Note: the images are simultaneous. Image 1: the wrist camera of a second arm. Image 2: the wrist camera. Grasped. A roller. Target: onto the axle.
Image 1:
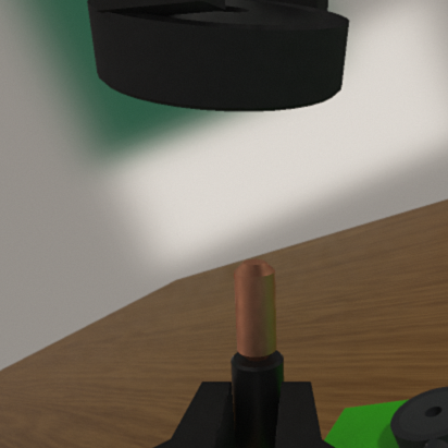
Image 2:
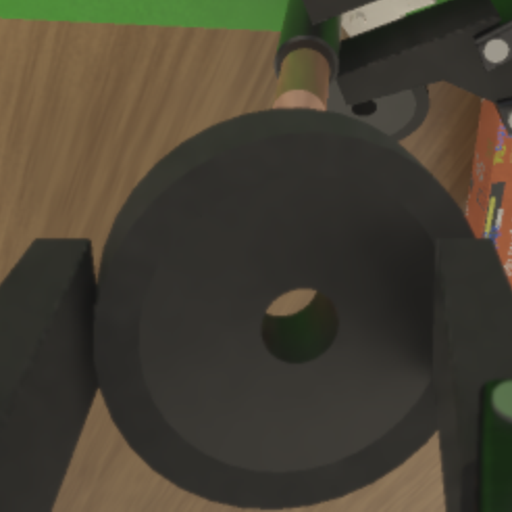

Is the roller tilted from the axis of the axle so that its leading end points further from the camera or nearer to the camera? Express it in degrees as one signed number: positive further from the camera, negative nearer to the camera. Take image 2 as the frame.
13
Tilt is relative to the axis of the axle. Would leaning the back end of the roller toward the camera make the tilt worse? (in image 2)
Yes
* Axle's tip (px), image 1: [254, 262]
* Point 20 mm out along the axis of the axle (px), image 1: [251, 165]
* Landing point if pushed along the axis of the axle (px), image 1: [232, 260]
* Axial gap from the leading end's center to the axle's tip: 36.3 mm
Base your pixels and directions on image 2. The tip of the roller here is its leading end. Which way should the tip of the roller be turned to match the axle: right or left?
Right
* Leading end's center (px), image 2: [283, 282]
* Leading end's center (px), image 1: [224, 78]
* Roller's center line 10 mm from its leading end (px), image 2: [297, 318]
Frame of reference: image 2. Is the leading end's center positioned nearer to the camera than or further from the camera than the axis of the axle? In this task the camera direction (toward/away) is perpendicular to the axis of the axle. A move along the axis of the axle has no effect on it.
Further
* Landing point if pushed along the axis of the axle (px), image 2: [302, 147]
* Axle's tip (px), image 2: [297, 119]
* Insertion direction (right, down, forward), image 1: [0.00, 0.96, 0.28]
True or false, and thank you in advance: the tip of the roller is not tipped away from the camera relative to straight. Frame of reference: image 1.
False
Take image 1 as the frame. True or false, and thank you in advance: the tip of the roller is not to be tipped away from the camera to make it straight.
True
